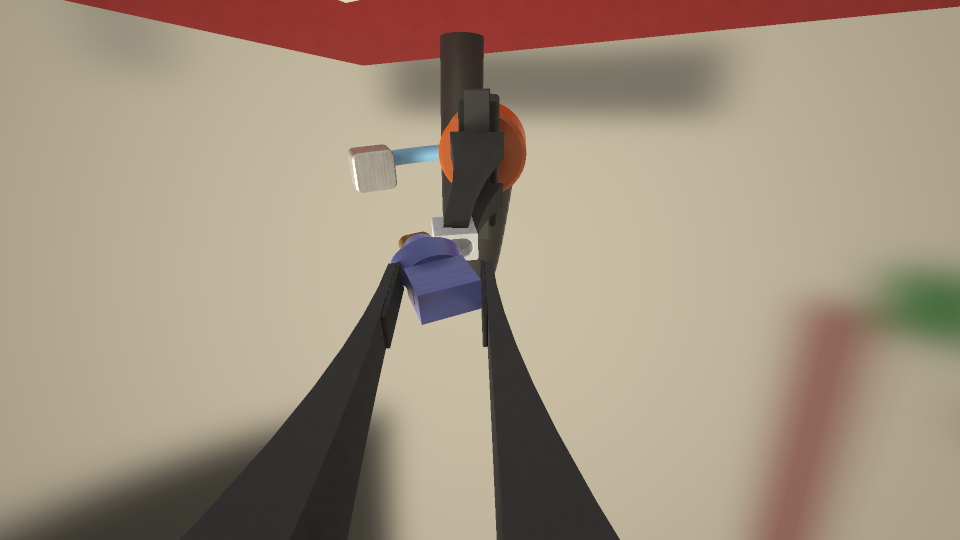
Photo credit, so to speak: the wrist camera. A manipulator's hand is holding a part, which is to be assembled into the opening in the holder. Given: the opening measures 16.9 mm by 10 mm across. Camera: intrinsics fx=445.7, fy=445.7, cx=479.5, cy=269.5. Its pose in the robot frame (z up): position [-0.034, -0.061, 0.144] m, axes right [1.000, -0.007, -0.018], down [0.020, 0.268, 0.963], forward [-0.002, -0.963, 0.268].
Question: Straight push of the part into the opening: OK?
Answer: No. Swing the part's tail end 12.6° to the left, pivoting on its tip. Twist it 3.0° clockwise, as seen from its tail end. Move the part 19.0 mm to the right and 17.0 mm further from the camera. Then guide it straight in.
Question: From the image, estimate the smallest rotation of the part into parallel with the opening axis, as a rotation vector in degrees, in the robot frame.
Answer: [0, -3, 12]
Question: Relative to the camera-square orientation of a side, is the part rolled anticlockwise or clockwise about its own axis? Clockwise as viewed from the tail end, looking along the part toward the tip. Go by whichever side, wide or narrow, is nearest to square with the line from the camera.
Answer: clockwise
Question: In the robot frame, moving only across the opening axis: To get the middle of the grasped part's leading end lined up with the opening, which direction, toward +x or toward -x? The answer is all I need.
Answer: +x
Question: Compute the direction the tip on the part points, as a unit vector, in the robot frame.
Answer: [-0.38, -0.90, -0.22]
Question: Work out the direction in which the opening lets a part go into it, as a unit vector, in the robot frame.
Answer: [-0.16, -0.96, -0.24]
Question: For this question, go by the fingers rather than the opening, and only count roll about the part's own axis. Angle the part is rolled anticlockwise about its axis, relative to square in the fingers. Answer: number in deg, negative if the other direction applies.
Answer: +3.1
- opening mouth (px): [456, 248]
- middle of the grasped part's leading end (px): [414, 241]
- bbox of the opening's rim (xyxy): [439, 238, 473, 257]
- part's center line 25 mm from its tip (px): [429, 266]
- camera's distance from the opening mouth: 22.5 cm
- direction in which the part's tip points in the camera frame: [-0.37, -0.46, 0.81]
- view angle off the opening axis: 27.5°
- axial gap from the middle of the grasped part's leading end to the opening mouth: 20.0 mm
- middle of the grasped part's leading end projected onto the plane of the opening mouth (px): [413, 222]
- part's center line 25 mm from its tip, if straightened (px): [416, 268]
